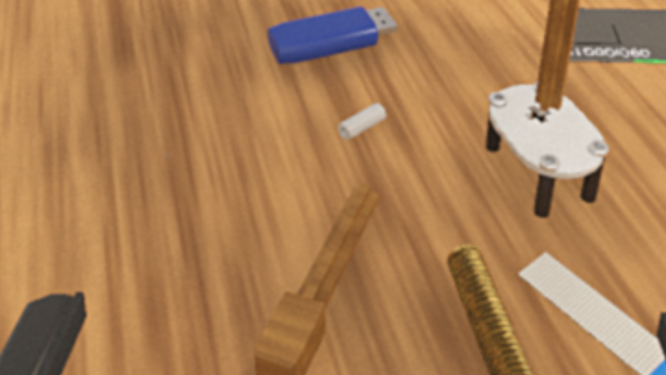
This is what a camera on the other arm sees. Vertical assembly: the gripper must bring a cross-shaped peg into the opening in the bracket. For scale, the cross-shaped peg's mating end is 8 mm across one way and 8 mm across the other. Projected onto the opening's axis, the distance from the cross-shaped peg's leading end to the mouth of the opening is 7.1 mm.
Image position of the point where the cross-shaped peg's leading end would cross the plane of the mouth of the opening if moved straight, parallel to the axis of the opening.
(545, 121)
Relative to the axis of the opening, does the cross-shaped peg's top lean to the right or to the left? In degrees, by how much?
0 degrees
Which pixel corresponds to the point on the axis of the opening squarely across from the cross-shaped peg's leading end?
(540, 96)
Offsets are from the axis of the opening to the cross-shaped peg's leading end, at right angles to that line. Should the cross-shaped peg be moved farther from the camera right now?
Yes
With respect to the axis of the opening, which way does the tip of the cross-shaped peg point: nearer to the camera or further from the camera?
Nearer
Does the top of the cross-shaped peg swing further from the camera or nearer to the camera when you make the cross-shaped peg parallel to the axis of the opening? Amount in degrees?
5 degrees nearer
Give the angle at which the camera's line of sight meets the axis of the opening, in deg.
51
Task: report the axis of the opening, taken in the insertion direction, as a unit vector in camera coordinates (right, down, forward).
[-0.01, 0.86, 0.52]
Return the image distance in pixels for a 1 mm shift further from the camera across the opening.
2.0
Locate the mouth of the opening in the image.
(538, 114)
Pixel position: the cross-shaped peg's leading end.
(547, 104)
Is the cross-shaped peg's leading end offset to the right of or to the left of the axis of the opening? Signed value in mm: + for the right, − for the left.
2.5
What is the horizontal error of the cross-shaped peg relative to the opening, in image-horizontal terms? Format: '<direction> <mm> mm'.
right 2.5 mm
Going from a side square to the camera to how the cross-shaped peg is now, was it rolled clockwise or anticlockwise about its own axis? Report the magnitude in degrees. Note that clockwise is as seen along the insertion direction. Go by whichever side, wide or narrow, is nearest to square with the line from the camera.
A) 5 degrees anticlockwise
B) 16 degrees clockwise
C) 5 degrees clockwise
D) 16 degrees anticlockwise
B
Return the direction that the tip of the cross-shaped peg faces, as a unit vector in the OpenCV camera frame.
[-0.04, 0.89, 0.45]
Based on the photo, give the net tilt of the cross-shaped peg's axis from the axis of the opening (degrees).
5
